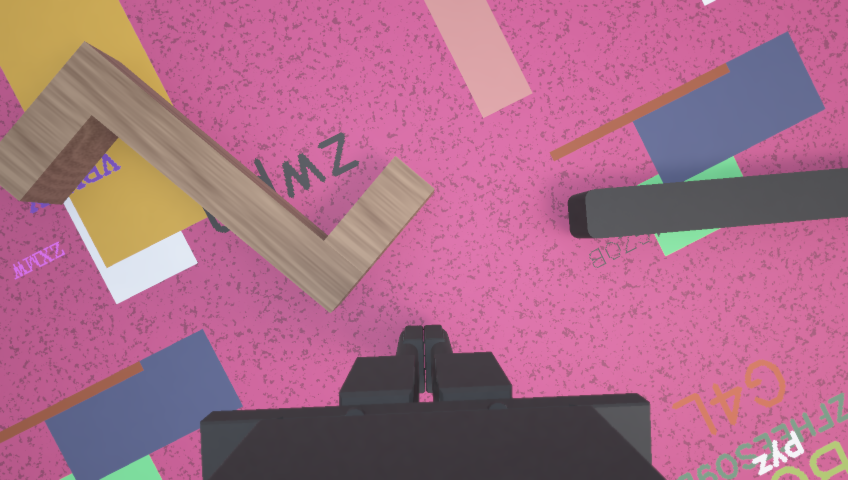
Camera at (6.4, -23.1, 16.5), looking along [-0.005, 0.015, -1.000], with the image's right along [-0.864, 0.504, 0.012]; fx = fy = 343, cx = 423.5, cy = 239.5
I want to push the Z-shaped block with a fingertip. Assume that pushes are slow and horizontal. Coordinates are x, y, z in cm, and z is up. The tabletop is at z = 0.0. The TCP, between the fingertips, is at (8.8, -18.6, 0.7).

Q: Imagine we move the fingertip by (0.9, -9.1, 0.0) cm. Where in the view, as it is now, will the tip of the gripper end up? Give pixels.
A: (307, 188)

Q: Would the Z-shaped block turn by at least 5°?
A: Yes

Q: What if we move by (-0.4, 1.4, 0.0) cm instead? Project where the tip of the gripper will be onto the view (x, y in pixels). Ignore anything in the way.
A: (447, 370)

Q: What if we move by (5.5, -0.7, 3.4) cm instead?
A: (284, 439)

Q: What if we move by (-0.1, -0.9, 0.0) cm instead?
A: (415, 331)
